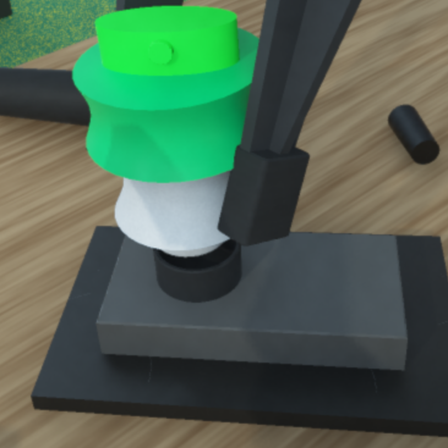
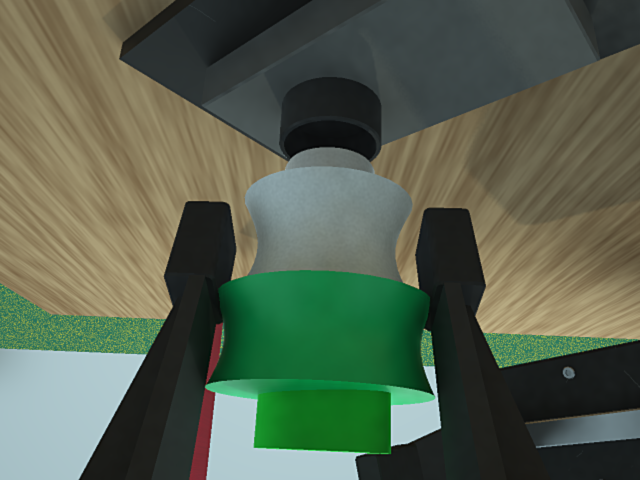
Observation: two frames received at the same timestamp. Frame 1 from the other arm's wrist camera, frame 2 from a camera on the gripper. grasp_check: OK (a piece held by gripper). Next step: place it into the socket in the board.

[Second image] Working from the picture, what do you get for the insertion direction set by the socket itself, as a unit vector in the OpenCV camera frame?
[0.04, -0.92, 0.38]

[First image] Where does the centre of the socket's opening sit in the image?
[196, 243]

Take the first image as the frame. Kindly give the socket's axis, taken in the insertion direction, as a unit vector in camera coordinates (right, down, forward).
[0.07, 0.83, 0.55]

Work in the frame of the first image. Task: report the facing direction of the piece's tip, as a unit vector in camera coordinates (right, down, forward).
[0.09, 0.82, 0.56]

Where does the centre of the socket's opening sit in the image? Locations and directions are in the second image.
[330, 147]

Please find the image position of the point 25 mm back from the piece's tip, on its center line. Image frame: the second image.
[325, 265]

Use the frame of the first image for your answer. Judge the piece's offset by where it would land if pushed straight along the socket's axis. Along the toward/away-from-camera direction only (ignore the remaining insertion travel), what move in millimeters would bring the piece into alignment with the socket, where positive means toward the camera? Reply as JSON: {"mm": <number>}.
{"mm": -1}

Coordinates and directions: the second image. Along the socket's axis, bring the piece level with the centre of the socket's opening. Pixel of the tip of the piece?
[330, 151]

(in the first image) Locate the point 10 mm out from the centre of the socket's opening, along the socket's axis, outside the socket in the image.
[194, 215]

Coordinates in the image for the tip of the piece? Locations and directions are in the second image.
[329, 169]

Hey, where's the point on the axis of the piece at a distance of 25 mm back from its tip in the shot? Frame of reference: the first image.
[181, 158]

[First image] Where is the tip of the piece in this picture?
[190, 232]

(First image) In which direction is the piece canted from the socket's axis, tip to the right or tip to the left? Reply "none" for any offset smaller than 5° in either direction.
none

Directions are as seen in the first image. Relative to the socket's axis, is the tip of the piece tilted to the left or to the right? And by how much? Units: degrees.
right, 1°

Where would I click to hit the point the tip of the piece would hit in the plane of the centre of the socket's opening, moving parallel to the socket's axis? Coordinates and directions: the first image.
[191, 246]

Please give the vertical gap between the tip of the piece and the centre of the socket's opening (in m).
0.005 m

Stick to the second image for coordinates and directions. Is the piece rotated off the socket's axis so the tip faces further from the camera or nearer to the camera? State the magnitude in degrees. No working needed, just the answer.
nearer, 1°
